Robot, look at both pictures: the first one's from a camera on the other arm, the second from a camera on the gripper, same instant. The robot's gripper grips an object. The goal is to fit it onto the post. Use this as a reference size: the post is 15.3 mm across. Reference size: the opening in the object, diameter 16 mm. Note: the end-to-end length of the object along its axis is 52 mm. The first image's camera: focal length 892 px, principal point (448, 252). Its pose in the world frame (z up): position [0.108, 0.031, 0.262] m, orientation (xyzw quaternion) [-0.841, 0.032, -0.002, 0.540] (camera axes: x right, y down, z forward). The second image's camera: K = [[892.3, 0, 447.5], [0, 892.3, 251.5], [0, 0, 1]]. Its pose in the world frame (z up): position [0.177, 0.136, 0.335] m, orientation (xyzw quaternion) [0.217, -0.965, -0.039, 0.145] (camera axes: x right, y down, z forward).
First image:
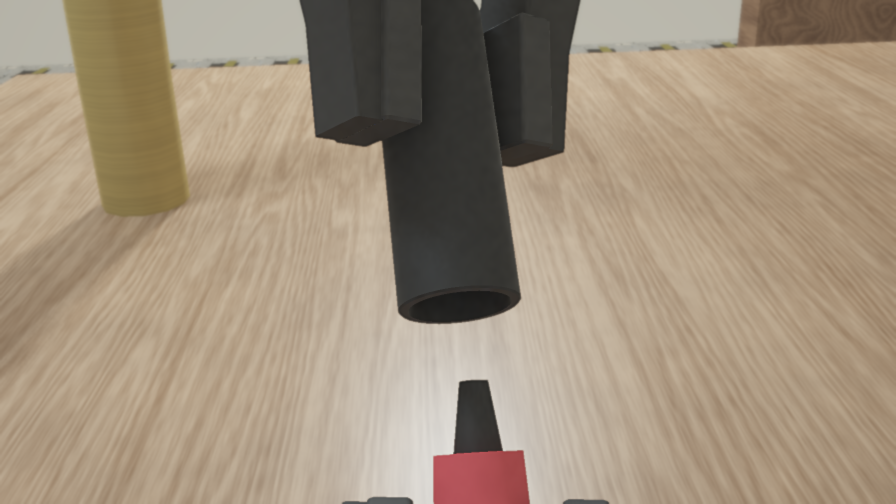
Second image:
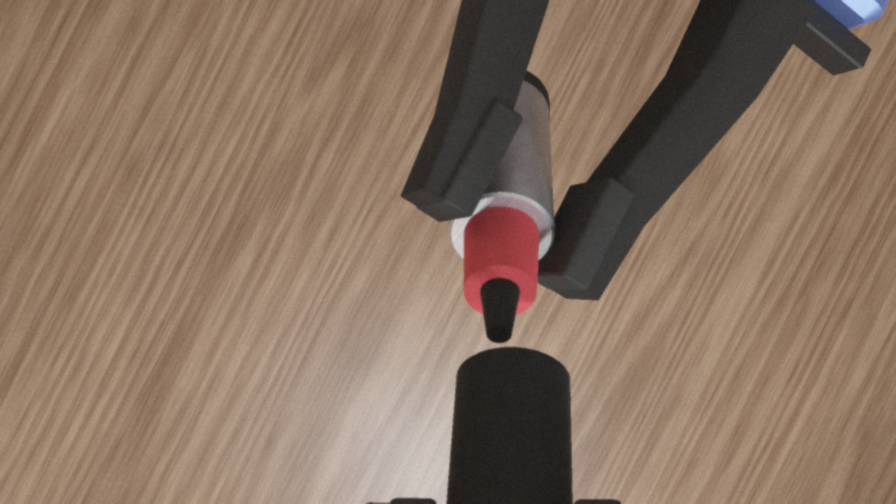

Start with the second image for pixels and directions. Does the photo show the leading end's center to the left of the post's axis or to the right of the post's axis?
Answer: Right

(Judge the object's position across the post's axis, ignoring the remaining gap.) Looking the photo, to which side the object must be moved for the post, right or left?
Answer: Left

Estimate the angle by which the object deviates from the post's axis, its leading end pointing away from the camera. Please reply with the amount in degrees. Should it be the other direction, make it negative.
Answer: -7

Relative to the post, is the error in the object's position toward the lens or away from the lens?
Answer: Toward the lens

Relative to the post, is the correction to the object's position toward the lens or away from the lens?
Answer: Away from the lens
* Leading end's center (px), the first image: (459, 307)
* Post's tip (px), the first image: (473, 380)
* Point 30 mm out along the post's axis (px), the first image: (461, 194)
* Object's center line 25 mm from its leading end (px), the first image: (442, 160)
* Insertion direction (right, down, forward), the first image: [0.06, 0.97, -0.23]
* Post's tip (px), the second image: (499, 334)
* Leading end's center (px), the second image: (513, 378)
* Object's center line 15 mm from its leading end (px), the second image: (510, 459)
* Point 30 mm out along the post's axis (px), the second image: (495, 478)
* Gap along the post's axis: 11.2 mm
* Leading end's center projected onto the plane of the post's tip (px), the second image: (513, 330)
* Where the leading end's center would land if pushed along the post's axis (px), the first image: (464, 379)
